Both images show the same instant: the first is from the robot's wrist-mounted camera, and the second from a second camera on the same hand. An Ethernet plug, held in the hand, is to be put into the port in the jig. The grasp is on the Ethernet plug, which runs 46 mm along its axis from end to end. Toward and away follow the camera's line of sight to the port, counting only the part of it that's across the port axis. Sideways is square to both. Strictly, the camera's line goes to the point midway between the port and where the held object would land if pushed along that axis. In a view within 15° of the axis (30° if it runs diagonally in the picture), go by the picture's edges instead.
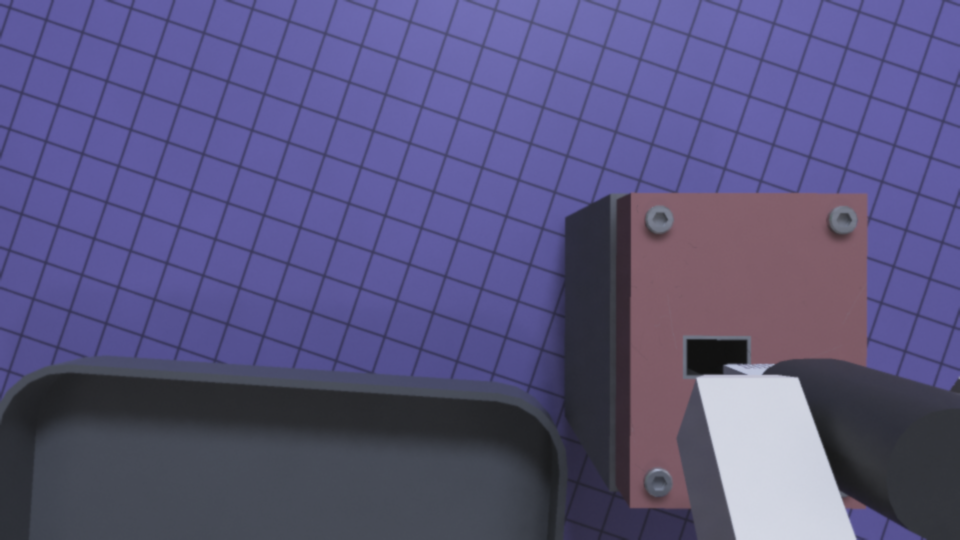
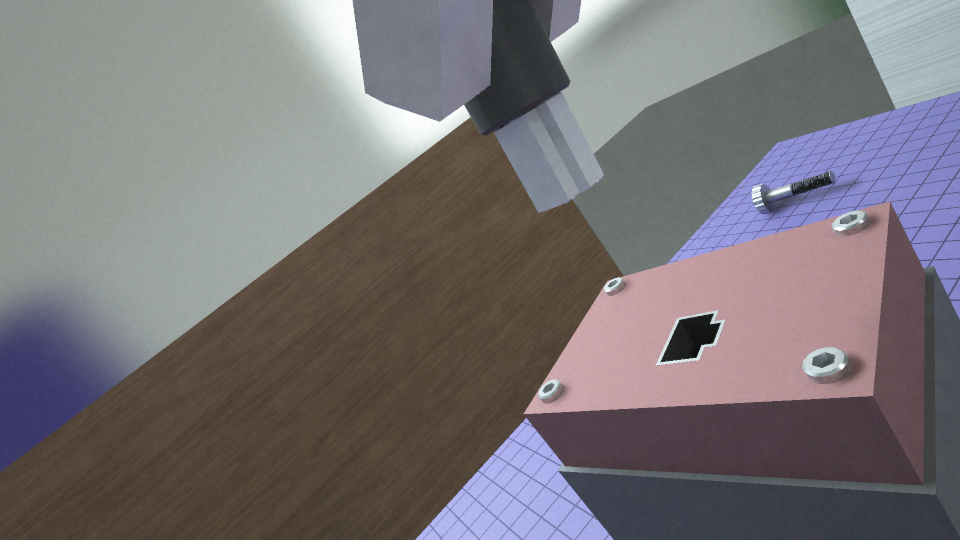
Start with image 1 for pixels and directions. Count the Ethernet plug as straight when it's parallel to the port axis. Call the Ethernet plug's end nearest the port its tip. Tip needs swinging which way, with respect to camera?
Away from the camera.
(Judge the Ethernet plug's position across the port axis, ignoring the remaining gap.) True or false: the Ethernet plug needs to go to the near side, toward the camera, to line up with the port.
False
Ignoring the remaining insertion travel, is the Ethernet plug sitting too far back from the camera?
No.
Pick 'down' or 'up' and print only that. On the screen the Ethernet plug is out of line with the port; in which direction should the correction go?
up
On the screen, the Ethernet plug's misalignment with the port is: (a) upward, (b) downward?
(b) downward
